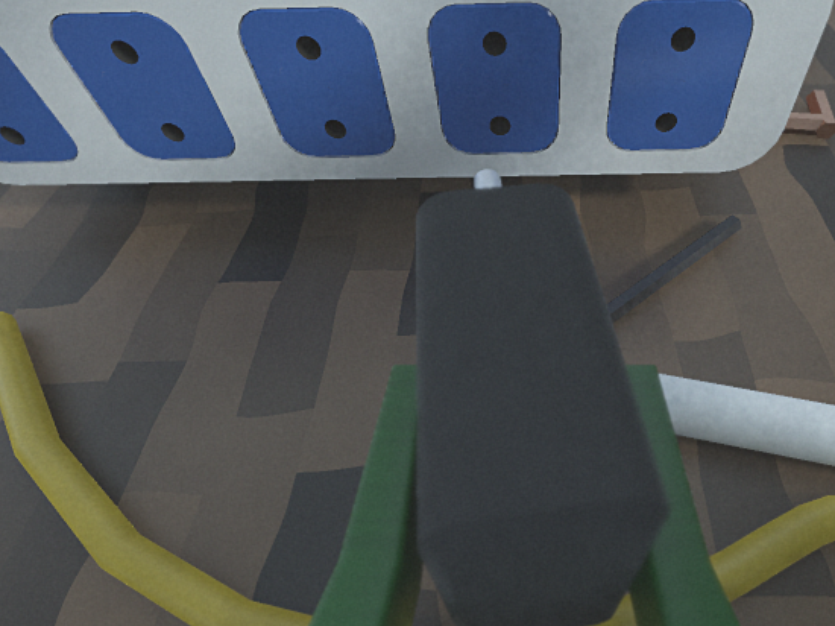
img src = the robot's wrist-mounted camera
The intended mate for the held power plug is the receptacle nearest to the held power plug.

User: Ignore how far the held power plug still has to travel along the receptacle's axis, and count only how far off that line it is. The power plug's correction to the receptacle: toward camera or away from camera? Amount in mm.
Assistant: Toward camera, 4 mm.
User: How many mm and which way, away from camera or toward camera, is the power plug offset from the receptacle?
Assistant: 4 mm away from the camera.
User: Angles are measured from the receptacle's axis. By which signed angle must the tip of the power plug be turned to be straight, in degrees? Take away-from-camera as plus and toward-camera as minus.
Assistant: -3°
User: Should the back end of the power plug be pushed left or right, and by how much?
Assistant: Left, 8°
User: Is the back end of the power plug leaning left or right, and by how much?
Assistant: Right, 8°
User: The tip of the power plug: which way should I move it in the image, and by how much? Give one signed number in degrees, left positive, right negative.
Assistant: -8°
